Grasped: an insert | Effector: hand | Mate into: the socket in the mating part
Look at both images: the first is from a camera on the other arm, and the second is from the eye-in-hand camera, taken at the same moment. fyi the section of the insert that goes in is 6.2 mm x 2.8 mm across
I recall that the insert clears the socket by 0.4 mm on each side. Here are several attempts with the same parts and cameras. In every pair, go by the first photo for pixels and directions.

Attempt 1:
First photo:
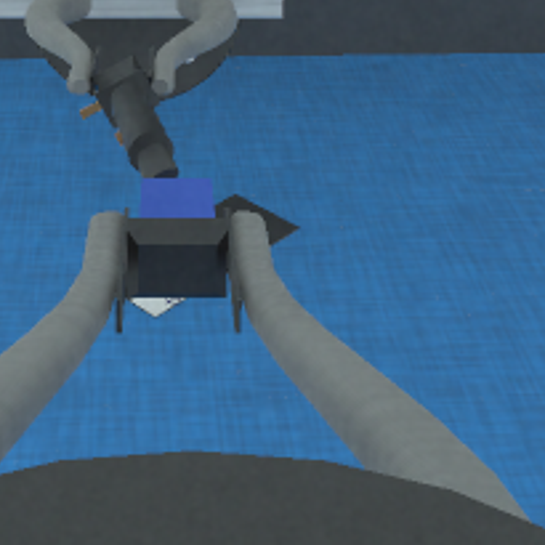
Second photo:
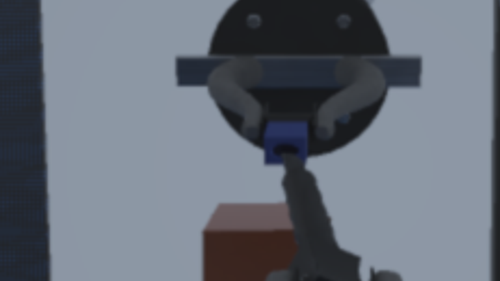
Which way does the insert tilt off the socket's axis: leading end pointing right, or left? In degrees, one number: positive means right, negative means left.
8
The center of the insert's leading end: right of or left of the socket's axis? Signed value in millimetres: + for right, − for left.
-2
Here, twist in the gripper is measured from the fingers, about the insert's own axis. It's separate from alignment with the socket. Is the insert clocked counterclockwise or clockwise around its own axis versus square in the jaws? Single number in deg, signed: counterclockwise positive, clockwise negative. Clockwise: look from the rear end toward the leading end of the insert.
-28

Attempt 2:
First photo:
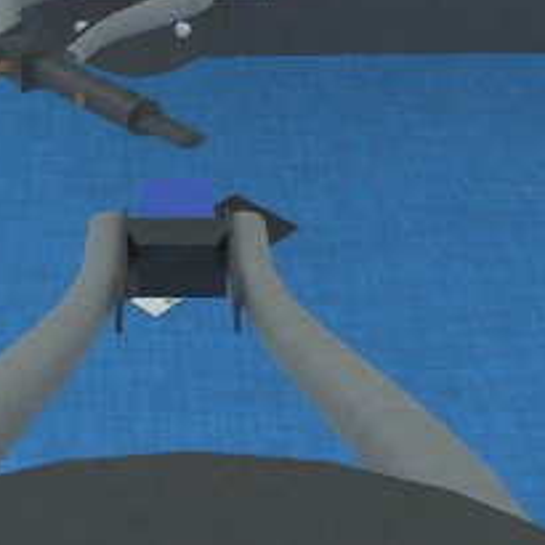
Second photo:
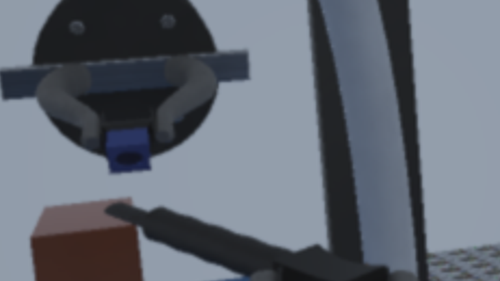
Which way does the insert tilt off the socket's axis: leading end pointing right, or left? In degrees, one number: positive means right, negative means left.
34
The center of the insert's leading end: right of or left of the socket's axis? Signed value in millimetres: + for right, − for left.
3
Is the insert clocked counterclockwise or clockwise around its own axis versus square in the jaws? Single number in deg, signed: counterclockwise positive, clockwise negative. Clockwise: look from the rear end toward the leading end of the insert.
1

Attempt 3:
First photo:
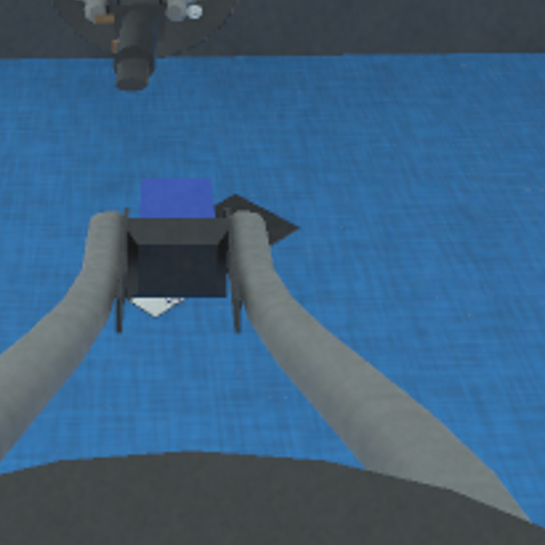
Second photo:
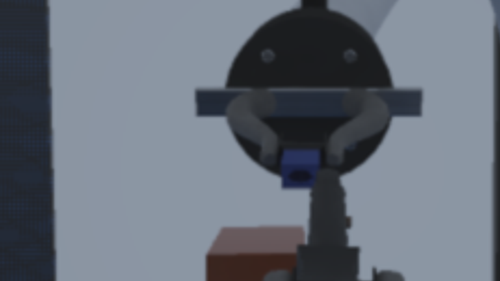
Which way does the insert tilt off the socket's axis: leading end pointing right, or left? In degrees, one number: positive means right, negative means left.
0
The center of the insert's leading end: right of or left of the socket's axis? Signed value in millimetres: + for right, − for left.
-9
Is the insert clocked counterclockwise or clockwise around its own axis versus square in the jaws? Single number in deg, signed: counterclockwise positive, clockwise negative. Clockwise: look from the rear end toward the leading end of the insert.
-2

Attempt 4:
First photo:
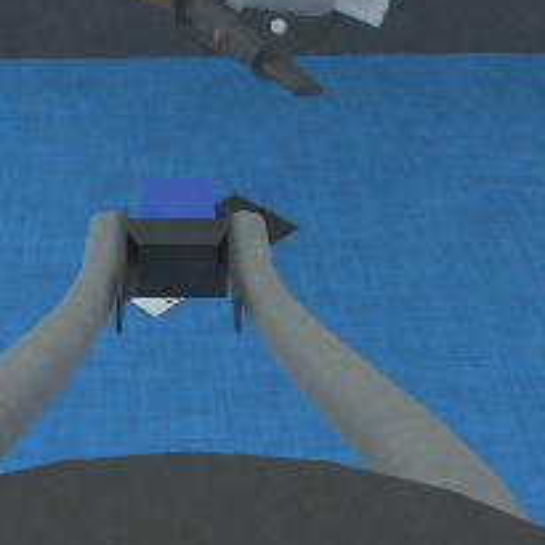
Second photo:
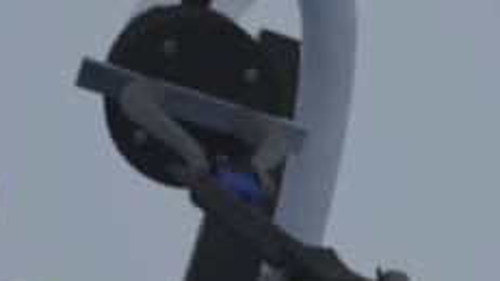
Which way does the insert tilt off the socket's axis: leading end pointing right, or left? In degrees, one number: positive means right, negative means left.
17
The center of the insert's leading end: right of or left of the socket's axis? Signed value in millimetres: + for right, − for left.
25

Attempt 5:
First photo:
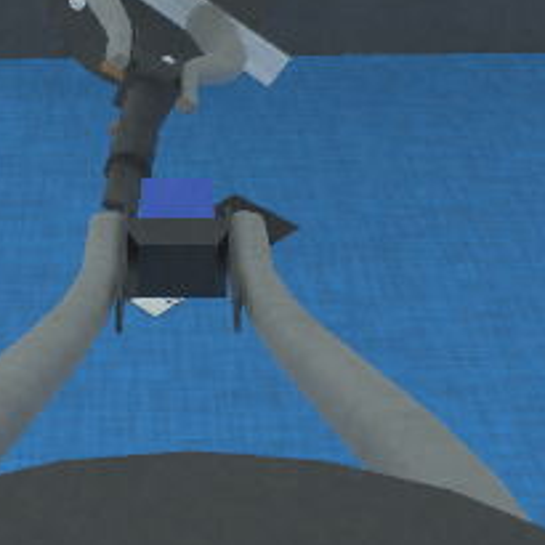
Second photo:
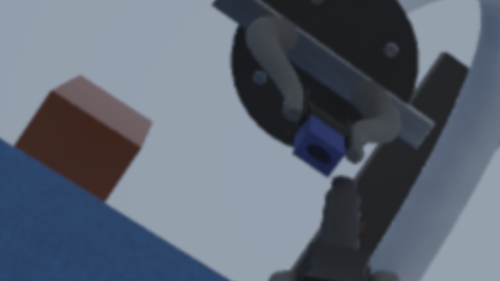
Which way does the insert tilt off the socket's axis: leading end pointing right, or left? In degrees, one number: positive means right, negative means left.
-3
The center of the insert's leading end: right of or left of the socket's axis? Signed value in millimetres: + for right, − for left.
-9
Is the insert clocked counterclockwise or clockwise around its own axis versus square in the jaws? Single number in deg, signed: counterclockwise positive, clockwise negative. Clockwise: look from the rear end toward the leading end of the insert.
-10
